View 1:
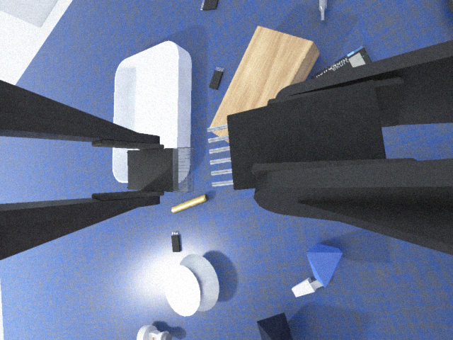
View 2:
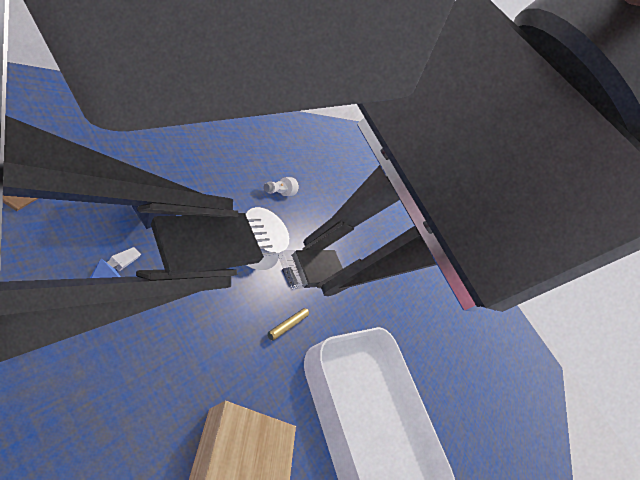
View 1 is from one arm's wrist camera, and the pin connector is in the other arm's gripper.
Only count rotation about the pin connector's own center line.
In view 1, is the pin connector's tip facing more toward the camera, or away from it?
Away
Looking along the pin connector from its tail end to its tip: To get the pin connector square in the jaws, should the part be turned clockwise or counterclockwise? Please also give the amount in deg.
32° clockwise
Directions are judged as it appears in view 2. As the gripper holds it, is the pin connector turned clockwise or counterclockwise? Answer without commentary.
Counterclockwise
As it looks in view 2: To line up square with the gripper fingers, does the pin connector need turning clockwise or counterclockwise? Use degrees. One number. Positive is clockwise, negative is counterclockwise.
32
